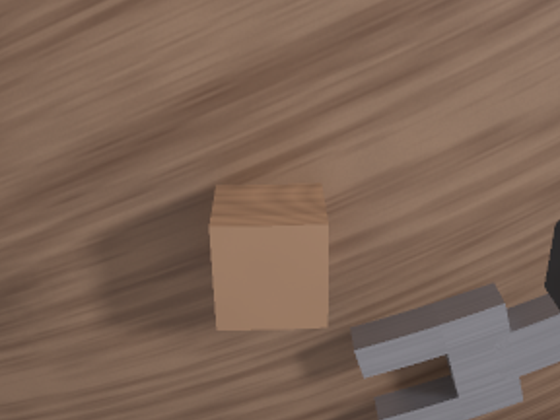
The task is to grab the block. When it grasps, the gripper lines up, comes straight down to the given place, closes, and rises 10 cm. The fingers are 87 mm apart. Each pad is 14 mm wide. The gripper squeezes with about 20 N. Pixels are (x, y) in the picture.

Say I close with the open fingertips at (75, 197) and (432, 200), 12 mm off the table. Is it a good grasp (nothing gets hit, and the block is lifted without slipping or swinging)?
Yes.
